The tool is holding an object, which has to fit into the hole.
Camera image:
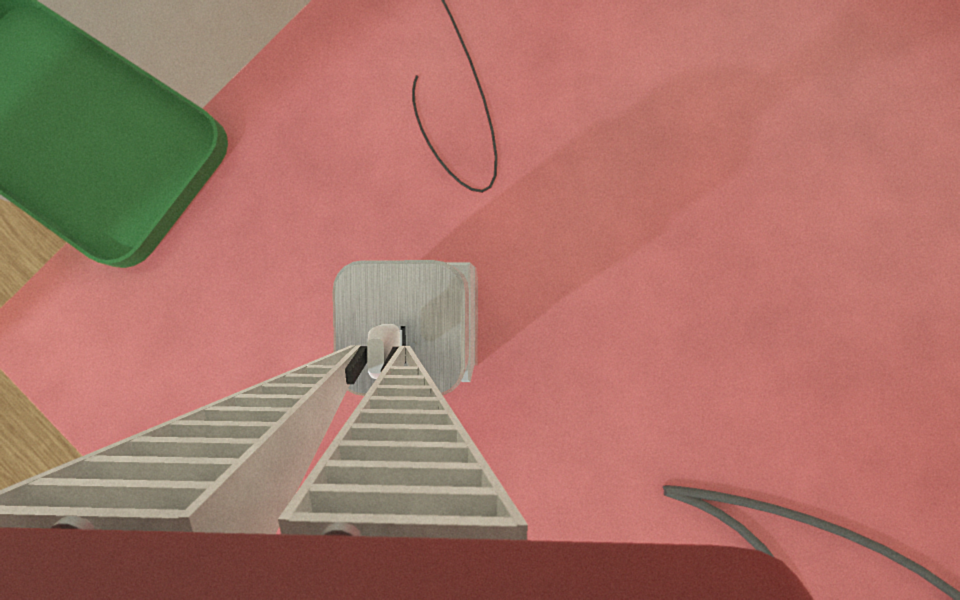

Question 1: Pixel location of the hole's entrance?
(399, 344)
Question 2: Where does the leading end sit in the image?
(394, 344)
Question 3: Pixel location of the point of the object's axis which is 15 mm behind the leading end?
(384, 350)
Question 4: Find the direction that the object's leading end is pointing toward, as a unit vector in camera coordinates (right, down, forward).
[0.03, -0.06, 1.00]
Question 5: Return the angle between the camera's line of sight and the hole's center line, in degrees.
14
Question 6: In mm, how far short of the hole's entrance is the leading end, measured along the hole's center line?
Unclear from nearly end-on: probably 0 to 19 mm. A look from the side would settle it.
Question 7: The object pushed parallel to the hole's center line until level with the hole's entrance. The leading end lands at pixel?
(399, 341)
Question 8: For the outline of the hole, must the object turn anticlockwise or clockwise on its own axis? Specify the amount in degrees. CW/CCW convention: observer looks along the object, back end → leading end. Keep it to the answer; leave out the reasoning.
0°
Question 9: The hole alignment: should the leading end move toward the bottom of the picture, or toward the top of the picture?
down
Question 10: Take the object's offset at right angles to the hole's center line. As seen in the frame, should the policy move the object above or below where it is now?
Below
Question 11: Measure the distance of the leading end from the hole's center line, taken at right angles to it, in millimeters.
1.1
